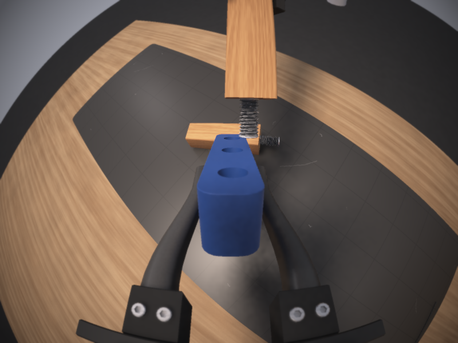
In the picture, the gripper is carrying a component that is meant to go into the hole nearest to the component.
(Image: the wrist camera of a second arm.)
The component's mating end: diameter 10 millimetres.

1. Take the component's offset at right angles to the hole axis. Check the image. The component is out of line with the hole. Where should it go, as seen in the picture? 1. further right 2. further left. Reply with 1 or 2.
2
